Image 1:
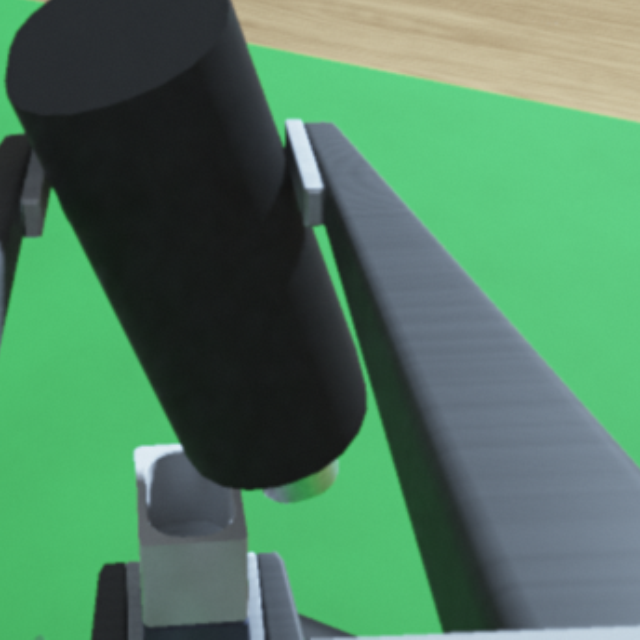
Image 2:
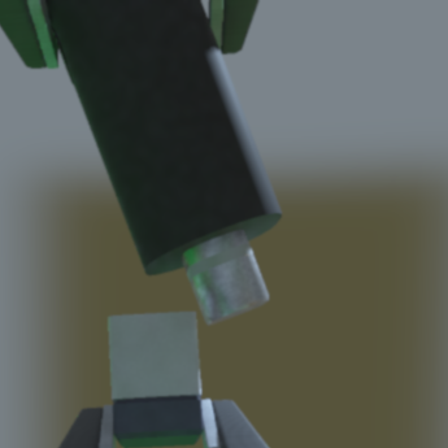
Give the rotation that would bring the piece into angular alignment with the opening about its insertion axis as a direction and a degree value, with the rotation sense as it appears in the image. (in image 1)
anticlockwise 2 deg
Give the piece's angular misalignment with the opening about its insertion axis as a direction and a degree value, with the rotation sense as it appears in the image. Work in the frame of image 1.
clockwise 2 deg
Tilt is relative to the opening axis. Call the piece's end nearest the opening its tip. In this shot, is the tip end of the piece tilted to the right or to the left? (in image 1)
It's tilted to the right.
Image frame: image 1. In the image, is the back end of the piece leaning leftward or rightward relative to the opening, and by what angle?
Leftward, 17°
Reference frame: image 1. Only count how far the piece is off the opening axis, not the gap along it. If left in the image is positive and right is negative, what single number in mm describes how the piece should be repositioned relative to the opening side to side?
+17.8 mm
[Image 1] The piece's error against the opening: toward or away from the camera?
Away
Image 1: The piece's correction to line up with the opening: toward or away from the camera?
Toward
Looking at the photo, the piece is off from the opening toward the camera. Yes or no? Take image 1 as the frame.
No
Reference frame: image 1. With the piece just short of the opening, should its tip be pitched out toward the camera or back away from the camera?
Out toward the camera
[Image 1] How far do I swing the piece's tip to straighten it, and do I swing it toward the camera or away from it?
11°, toward the camera
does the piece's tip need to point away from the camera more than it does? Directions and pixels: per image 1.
no
